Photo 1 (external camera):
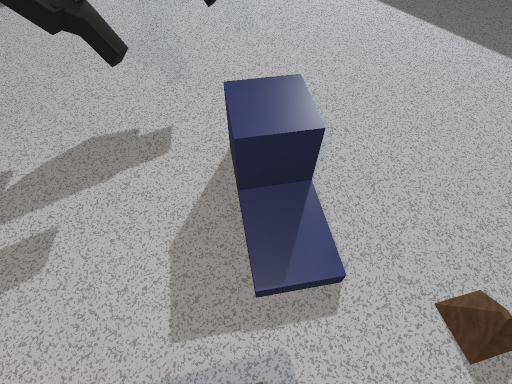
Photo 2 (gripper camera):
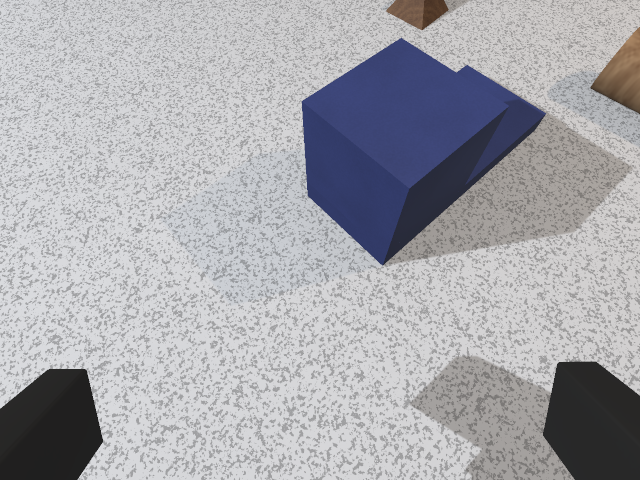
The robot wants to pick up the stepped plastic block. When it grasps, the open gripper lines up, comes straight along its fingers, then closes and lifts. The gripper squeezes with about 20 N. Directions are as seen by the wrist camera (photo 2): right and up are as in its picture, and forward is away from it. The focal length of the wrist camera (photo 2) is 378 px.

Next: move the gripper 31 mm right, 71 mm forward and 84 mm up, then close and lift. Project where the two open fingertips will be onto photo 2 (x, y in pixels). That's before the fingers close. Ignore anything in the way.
(272, 127) and (518, 124)

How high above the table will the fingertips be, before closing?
48 mm

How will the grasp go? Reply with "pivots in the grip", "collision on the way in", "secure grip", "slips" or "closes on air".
secure grip

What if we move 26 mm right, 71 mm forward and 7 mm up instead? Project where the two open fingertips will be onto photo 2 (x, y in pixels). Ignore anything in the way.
(259, 313) and (507, 310)

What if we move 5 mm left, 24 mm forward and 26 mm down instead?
(127, 460) and (483, 455)

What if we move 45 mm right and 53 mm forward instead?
(305, 342) and (584, 338)

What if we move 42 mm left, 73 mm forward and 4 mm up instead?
(97, 320) and (342, 316)
